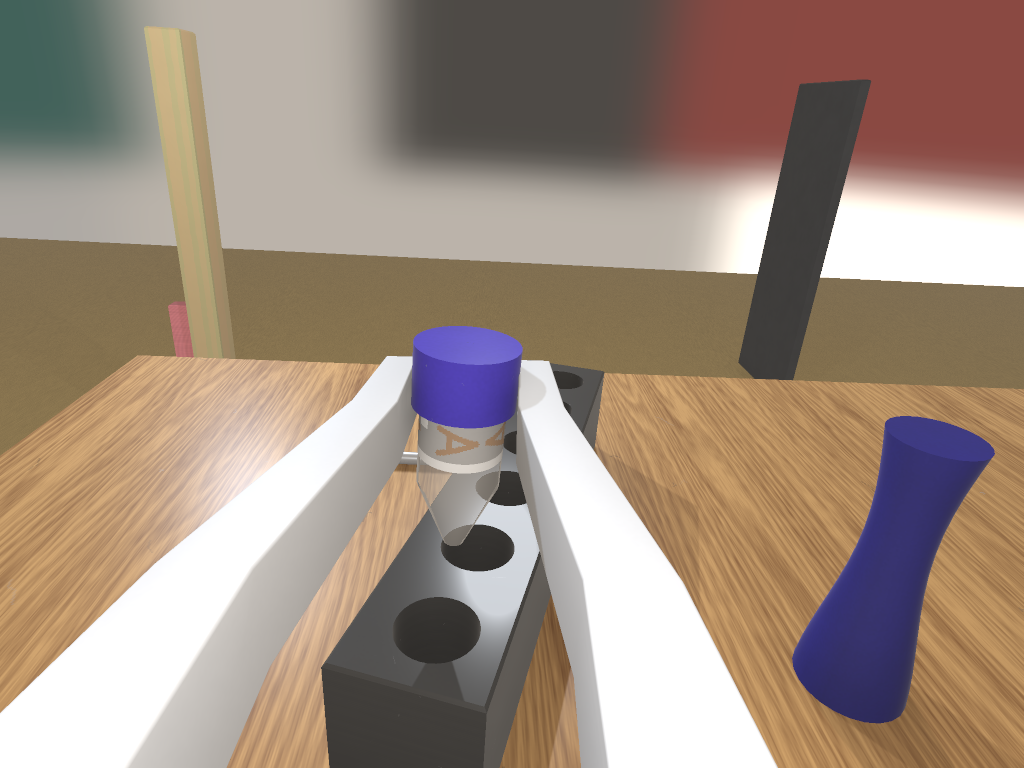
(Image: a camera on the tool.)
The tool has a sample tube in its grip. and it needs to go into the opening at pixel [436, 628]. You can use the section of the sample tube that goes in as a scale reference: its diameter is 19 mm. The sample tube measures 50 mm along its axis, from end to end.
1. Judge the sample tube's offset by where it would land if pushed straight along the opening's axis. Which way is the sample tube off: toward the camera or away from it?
Away from the camera, 12 mm.
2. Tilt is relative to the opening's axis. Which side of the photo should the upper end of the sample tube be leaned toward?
The left.
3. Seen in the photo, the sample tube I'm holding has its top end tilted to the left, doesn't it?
No
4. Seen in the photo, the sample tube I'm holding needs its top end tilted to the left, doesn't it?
Yes
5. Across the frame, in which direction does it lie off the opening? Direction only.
right
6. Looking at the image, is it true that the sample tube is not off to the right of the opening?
No
